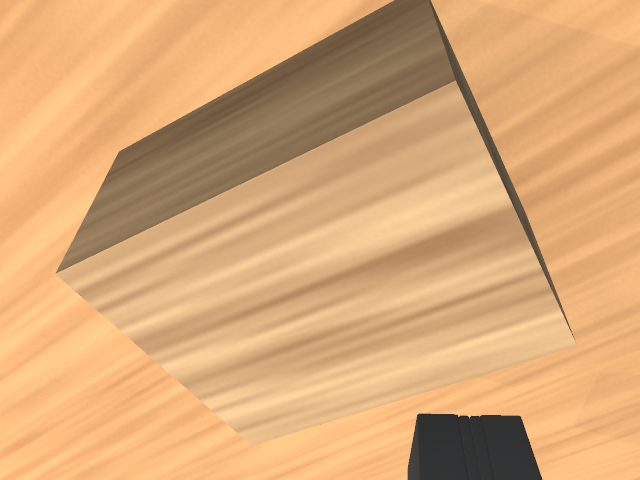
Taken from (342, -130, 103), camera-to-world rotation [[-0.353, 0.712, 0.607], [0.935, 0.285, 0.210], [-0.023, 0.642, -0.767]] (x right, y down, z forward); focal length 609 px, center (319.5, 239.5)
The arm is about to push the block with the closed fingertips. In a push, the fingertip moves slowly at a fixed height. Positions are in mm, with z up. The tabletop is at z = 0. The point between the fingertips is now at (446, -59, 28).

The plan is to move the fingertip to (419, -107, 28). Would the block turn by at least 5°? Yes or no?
Yes

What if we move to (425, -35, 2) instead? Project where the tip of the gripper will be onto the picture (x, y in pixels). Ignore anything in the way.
(575, 328)

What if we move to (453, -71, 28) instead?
(402, 449)

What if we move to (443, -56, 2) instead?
(461, 350)
